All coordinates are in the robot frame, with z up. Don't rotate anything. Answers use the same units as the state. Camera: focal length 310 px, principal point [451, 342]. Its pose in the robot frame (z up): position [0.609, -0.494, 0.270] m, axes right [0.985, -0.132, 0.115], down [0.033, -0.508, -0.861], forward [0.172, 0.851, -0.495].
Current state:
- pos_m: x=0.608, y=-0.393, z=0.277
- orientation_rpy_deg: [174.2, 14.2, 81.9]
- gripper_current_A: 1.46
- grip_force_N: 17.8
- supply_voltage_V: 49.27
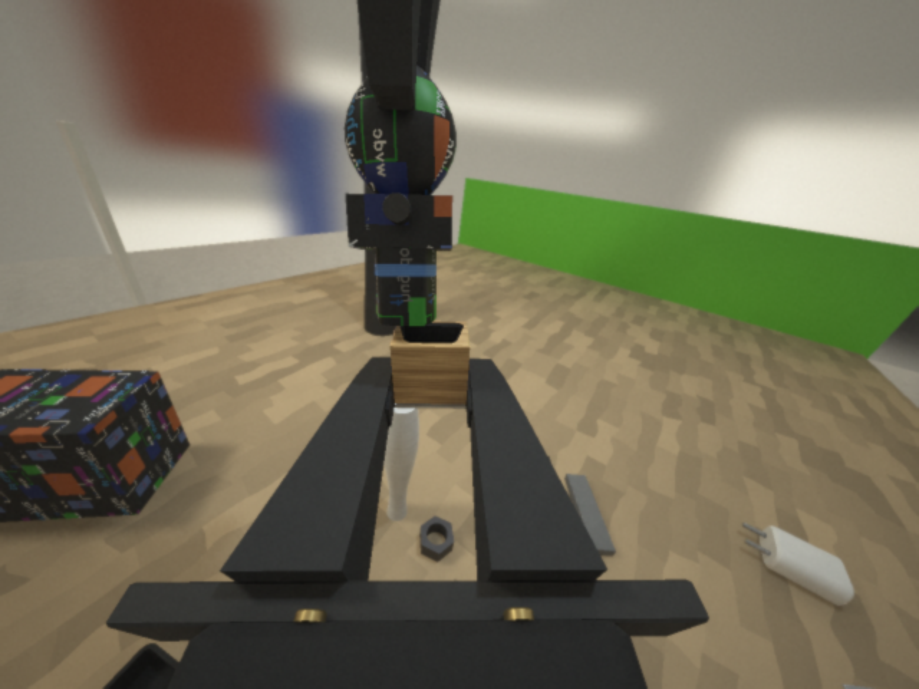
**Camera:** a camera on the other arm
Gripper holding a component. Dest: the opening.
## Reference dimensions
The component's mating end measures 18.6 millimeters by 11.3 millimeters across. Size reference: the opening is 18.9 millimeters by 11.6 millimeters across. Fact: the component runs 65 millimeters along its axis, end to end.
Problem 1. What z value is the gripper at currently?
0.277 m

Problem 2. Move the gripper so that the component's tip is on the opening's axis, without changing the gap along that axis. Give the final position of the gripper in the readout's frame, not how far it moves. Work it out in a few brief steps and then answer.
Now at x=0.608, y=-0.393, z=0.277
Move by x=0.008, y=-0.001, z=0.001
x: 0.608 + 0.008 = 0.616
y: -0.393 - 0.001 = -0.394
z: 0.277 + 0.001 = 0.278
=> x=0.616, y=-0.394, z=0.278
